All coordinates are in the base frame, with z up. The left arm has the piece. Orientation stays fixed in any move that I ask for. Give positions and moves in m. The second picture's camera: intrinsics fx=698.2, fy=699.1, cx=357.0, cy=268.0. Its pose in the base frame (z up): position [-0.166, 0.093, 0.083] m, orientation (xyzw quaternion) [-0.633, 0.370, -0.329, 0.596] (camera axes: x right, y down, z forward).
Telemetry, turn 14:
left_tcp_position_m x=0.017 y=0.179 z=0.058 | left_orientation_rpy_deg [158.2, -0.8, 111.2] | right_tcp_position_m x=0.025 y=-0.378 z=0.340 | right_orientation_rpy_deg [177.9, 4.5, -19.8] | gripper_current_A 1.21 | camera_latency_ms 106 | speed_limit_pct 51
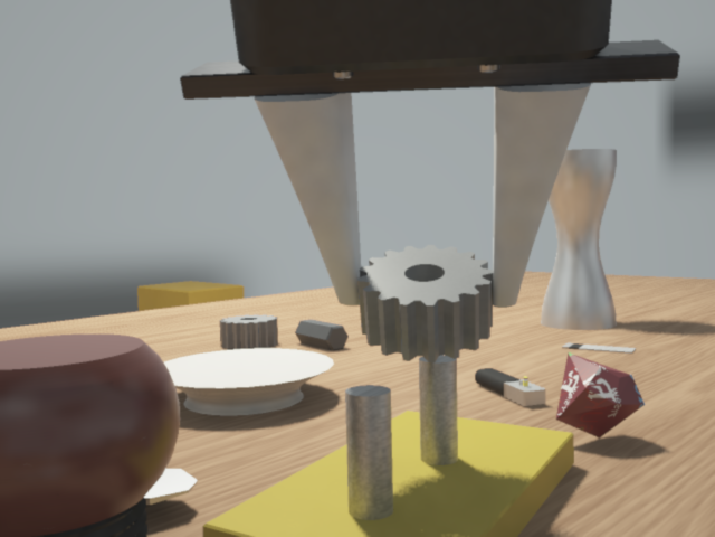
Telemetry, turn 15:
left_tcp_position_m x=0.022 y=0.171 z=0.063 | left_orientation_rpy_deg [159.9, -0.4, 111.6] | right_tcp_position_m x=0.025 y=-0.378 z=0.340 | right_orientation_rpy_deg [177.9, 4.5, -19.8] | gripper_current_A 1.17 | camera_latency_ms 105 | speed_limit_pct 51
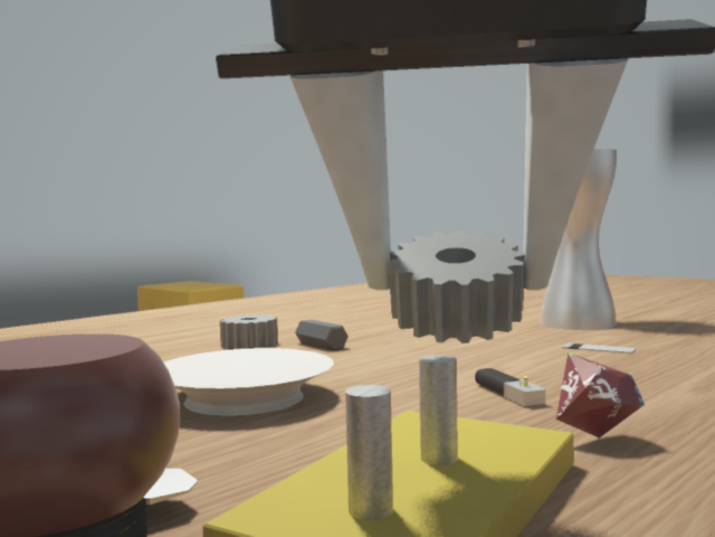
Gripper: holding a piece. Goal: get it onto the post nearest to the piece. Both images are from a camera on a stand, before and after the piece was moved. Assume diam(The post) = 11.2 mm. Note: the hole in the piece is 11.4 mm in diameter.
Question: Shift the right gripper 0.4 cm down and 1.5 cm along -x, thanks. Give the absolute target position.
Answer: x=0.010 y=-0.378 z=0.336
